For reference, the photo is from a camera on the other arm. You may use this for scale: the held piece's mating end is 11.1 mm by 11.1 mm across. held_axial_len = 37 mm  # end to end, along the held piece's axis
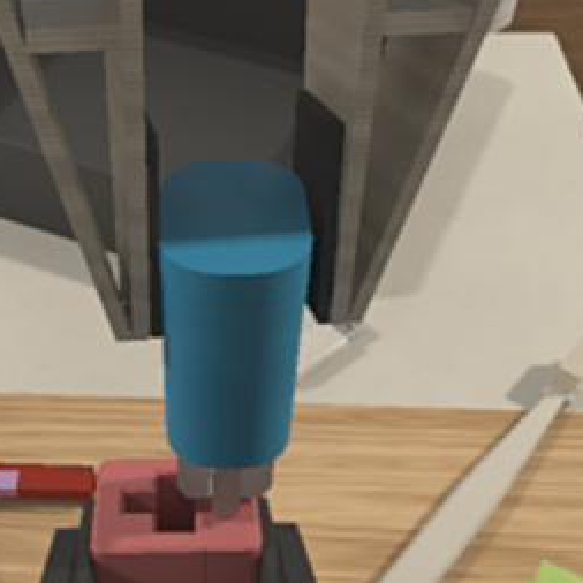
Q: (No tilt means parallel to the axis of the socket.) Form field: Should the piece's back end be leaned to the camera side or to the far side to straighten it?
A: The back end should be leaned 11° to the far side.
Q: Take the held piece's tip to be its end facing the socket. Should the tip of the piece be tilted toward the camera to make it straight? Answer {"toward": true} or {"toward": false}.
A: {"toward": true}
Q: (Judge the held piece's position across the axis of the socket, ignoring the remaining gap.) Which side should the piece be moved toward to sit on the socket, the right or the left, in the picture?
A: left
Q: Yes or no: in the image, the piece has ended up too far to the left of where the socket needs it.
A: No
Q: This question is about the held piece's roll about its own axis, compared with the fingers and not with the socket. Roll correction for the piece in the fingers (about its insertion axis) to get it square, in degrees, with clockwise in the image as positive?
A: -9°
